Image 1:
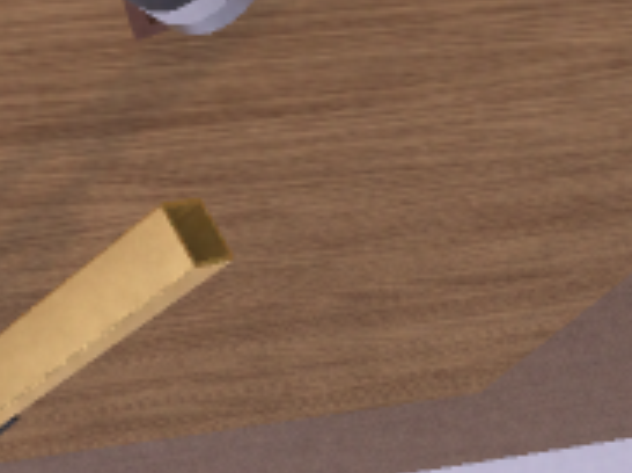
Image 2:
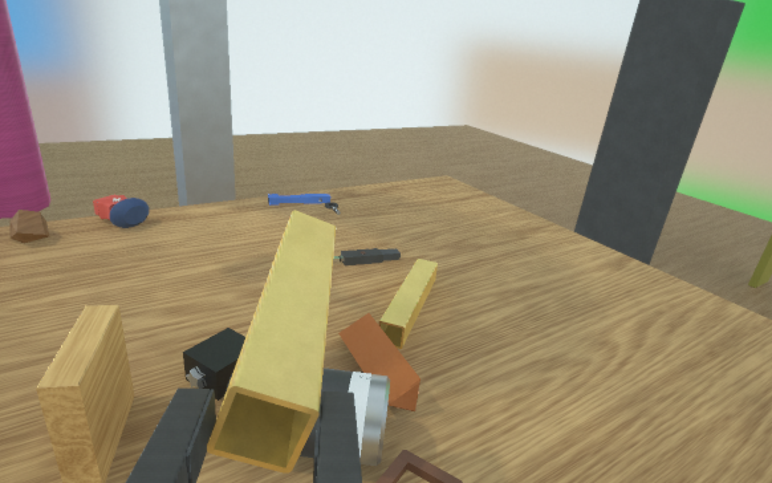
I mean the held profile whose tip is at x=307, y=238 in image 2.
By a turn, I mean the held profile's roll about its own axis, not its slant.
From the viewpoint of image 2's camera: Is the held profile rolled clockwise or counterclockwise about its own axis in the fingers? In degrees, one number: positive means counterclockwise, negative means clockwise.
-19

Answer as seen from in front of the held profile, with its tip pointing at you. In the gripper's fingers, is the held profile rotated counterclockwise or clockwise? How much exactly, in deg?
Counterclockwise, 19°

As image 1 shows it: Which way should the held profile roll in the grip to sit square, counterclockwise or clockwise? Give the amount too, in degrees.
Clockwise, 19°
